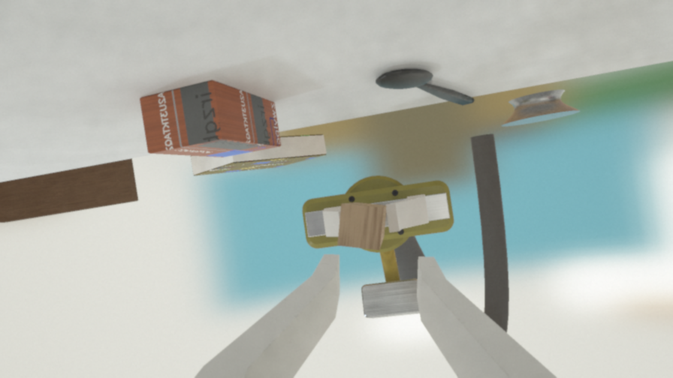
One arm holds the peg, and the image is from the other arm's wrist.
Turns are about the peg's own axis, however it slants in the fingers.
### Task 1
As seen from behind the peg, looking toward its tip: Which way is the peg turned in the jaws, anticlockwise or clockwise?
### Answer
Anticlockwise
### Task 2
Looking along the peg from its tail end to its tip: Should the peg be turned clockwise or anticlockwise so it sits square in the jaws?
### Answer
Clockwise
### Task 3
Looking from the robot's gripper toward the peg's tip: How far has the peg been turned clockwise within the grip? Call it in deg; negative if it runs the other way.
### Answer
-14
